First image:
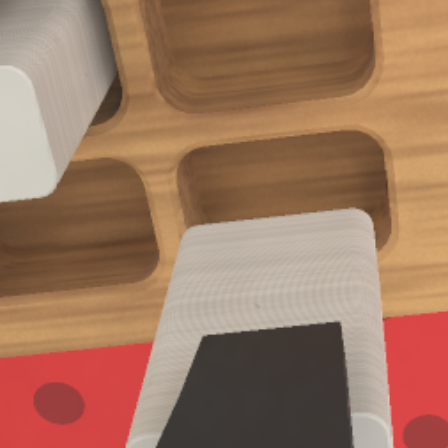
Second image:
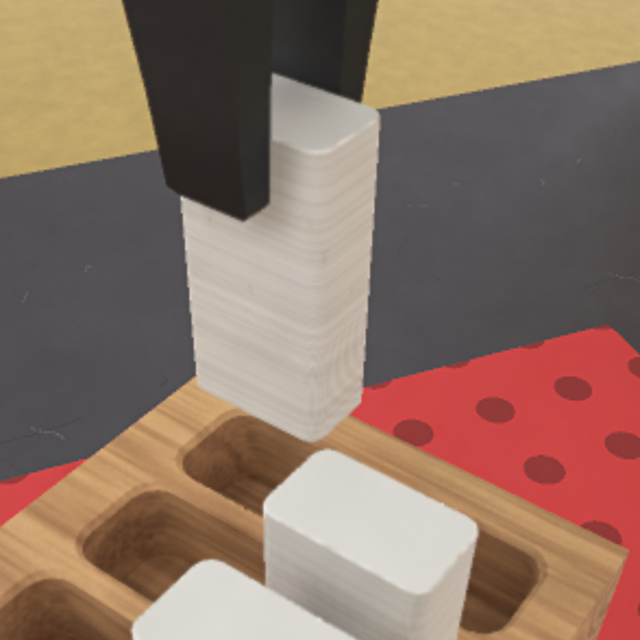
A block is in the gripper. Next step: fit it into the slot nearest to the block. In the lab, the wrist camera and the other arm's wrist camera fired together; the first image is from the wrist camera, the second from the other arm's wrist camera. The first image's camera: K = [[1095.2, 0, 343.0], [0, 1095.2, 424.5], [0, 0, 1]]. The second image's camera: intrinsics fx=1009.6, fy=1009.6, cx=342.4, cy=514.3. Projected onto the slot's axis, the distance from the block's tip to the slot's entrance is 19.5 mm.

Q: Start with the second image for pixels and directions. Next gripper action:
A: It's lined up and straight, so push it straight in.

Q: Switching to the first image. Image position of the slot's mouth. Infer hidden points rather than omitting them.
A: (285, 206)

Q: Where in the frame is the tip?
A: (282, 268)

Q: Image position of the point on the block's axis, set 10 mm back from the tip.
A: (280, 296)

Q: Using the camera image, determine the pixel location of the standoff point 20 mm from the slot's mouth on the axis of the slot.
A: (281, 256)

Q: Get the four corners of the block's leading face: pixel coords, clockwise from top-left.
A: (177, 226), (371, 205), (382, 308), (199, 327)

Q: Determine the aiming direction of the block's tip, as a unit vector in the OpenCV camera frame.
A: [-0.01, -0.56, 0.83]

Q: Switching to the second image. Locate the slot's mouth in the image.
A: (272, 467)

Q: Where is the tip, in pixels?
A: (279, 391)

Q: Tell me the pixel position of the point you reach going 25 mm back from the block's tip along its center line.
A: (277, 286)

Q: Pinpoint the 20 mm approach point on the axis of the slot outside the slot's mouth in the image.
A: (271, 395)

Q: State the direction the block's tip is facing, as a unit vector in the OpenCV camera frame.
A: [-0.04, 0.68, 0.73]

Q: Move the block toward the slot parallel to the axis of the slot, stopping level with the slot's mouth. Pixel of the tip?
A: (279, 461)

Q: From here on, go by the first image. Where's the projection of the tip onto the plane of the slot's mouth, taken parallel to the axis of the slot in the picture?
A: (286, 219)

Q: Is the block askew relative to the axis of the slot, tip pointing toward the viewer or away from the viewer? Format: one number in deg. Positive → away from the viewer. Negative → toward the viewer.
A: 0
